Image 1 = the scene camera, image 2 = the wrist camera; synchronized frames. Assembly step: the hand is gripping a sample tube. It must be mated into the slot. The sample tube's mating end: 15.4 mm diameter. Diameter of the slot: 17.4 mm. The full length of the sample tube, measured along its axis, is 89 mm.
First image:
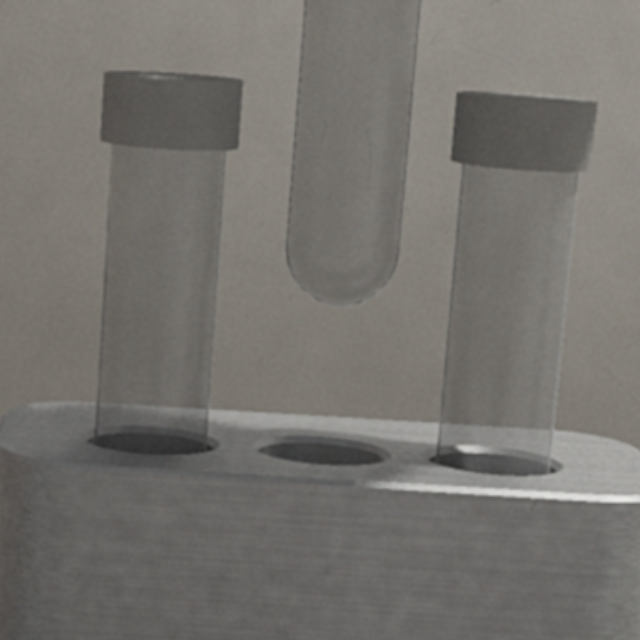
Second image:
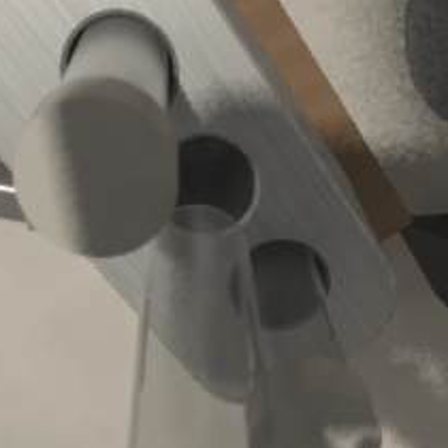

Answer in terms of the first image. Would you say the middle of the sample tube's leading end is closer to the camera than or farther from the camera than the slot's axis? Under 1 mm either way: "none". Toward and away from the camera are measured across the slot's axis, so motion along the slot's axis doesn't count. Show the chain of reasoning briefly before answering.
The first image: tip at (337, 305), slot at (321, 450)
The second image: tip at (196, 237), slot at (205, 188)
Let g be the gap along the axis, d the offset away from the first image's camera, and s the offset to the right in the first image
s ≈ 0.7 mm
In the first image it looks 19.8 mm out along the axis: 0.98 g + 0.2 d = 19.8
In the second image it looks -2.1 mm across the axis (right is positive): -0.9 d - 0.44 s = -2.1
Solving: g = 19.8 mm, d = 2.0 mm
So: Farther
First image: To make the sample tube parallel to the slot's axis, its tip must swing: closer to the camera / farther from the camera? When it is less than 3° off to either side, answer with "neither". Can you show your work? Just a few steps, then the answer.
If it were straight, the sample tube would be seen about 82° from end-on
It's seen about 82° from end-on
Its back end leans 82 - 82 = 0°
So: neither
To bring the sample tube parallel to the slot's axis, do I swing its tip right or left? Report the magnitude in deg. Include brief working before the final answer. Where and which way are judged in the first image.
Tip at (337, 305)
30 mm back along its center line: (356, 82)
If it were straight, that would be at (355, 82)
The difference has a component of 0.8 px right
At about 7.55 px/mm, that's 0.8 / 7.55 = 0.1 mm
Its back end leans asin(0.1 / 30) = 0° that way
So: 0°
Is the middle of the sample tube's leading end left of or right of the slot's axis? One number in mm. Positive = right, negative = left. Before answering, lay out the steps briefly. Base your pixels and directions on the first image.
Tip at (337, 305), slot at (321, 450)
Gap along the axis ≈ 19.8 mm
Pushed straight in, it lands at (326, 447)
Its miss has a component of 4.8 px right
Scale that way ≈ 7.34 px/mm
Offset = 4.8 / 7.34 = 0.7 mm
So: 0.7
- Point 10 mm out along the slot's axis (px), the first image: (327, 378)
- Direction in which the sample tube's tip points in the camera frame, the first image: [-0.06, 0.98, 0.19]
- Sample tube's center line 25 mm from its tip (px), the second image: (198, 314)
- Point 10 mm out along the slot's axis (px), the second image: (207, 210)
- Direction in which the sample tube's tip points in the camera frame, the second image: [-0.02, -0.58, 0.81]
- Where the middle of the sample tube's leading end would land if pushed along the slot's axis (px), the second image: (194, 191)
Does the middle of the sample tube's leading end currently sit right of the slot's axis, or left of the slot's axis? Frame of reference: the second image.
Left
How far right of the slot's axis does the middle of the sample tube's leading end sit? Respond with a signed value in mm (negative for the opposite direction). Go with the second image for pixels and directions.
-2.1
